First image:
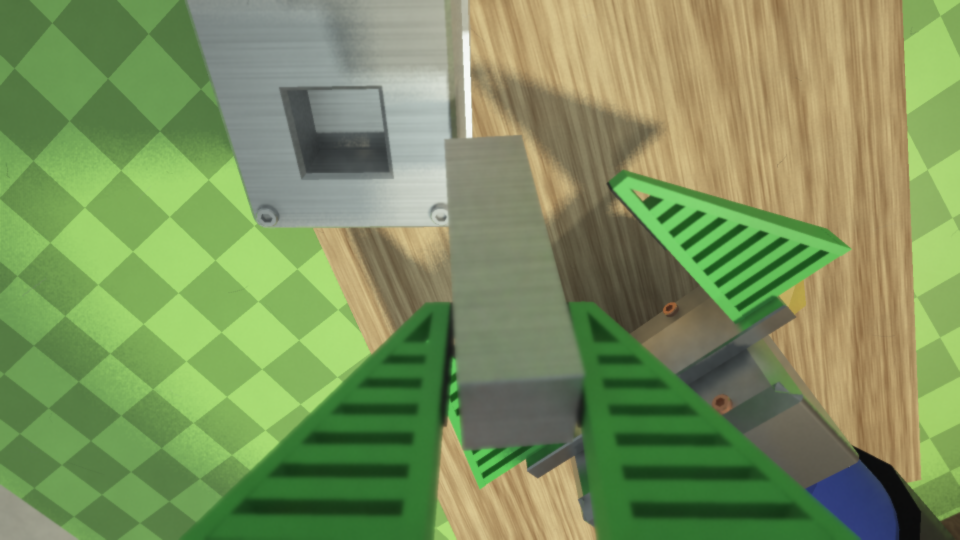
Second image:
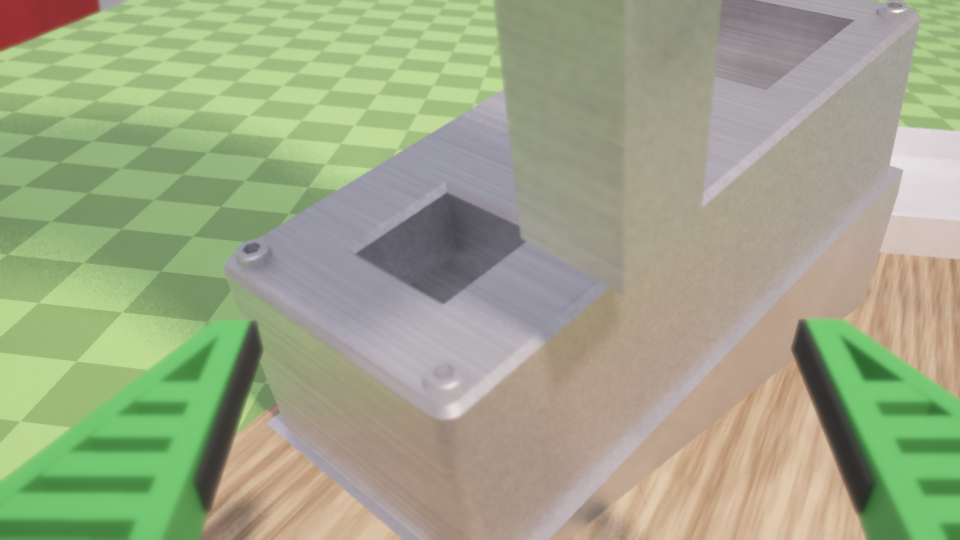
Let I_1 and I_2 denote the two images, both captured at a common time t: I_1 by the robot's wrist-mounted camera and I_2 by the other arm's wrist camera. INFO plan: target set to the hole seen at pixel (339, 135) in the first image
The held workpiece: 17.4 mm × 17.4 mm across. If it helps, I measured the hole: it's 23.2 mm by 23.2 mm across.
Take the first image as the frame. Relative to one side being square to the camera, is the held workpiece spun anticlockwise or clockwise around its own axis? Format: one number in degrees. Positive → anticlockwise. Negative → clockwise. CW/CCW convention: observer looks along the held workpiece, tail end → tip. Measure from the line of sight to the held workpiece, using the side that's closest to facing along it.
-6.3
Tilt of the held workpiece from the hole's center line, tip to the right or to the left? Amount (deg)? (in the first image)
left, 6.8°
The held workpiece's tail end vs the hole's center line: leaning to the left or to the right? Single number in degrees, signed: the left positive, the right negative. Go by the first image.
-6.8
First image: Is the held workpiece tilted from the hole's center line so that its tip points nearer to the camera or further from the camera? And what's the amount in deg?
nearer, 3.0°
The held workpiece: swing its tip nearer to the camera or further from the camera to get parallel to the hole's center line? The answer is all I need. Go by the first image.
further
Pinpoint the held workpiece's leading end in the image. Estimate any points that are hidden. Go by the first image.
[483, 169]
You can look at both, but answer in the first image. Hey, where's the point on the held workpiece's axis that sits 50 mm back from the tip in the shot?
[506, 329]
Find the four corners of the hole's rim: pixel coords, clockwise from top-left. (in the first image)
[285, 92], [377, 90], [388, 174], [305, 175]
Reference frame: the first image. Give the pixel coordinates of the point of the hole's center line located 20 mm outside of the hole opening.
[320, 170]
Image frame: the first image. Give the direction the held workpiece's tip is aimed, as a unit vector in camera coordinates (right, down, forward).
[-0.07, -0.67, 0.74]
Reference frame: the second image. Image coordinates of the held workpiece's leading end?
[610, 230]
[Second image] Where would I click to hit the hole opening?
[444, 237]
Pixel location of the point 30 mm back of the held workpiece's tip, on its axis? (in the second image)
[608, 38]
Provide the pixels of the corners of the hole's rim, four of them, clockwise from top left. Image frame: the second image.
[353, 247], [445, 186], [536, 227], [442, 298]
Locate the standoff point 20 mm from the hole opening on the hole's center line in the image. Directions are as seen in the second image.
[425, 140]
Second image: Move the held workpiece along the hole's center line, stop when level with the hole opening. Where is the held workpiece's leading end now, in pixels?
[613, 328]
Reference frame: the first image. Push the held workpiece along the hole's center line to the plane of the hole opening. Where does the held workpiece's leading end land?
[484, 136]
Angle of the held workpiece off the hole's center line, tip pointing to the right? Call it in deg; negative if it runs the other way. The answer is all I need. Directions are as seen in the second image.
0.0
